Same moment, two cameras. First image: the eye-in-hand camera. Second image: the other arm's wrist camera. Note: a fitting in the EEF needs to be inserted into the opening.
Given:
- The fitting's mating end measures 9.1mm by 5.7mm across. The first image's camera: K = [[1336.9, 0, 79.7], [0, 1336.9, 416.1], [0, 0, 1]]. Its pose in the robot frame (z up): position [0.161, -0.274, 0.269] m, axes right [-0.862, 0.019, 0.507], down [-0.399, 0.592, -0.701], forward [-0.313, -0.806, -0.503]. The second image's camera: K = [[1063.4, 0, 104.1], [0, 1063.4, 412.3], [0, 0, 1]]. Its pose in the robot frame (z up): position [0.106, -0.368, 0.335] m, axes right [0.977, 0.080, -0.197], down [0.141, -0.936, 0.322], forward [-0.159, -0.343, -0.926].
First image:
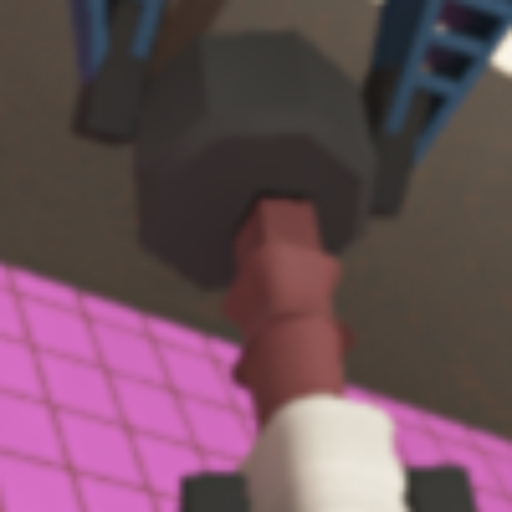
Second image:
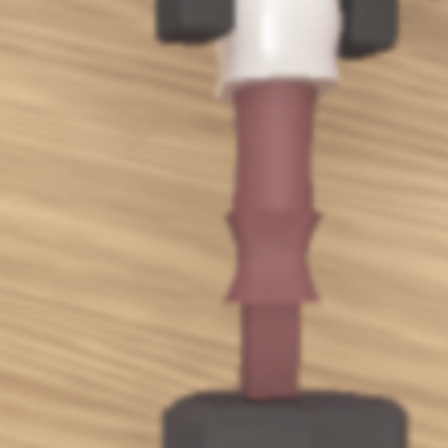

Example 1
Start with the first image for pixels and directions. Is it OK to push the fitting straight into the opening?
Yes. It's lined up and straight, so push it straight in.
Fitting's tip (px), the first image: x=269, y=224
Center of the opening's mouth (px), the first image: x=269, y=222
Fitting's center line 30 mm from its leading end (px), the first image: x=303, y=433
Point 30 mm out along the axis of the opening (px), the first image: x=303, y=429
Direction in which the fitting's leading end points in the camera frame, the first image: [-0.02, -0.77, 0.64]
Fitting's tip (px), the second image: x=269, y=394
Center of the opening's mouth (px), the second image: x=269, y=397
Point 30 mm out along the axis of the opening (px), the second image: x=274, y=125
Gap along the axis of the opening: 0.4 mm
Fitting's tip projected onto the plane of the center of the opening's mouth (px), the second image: x=269, y=397
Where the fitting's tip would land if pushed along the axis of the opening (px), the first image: x=269, y=222
